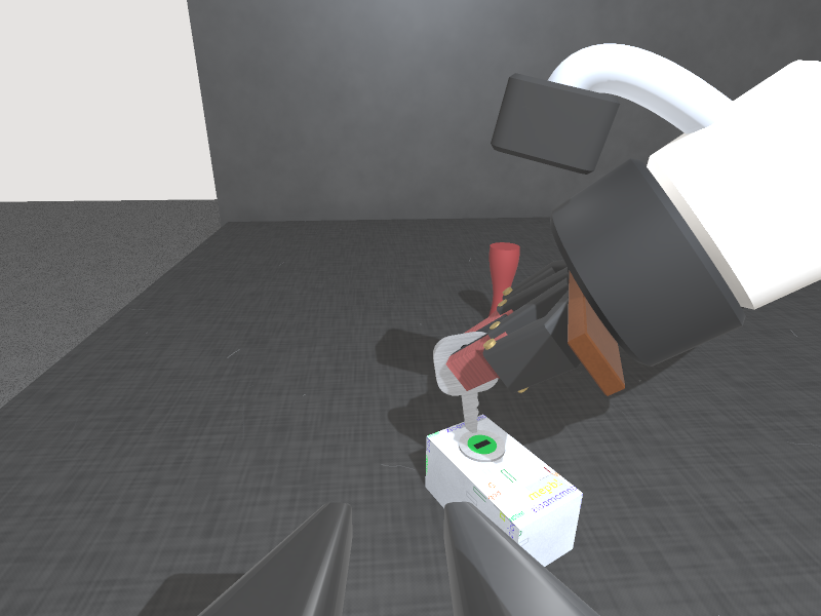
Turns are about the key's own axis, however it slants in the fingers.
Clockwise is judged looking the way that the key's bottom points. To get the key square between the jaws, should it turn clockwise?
Yes
